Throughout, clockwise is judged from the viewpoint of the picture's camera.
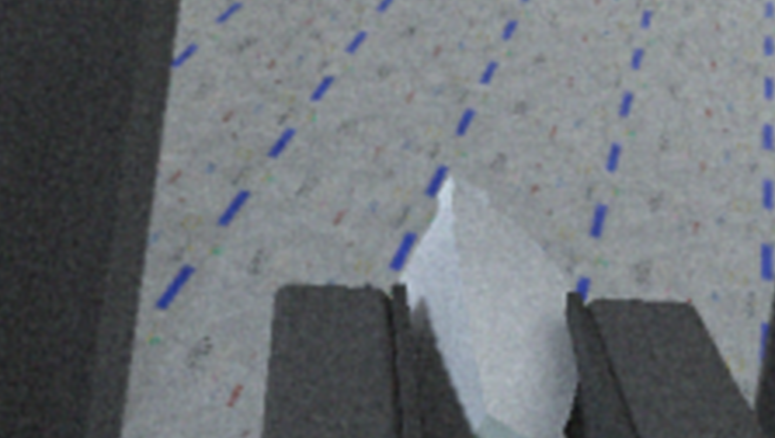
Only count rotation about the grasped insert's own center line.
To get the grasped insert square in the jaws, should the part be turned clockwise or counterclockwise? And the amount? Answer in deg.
Counterclockwise, 28°
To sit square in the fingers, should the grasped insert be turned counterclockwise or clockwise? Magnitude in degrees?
Counterclockwise, 28°
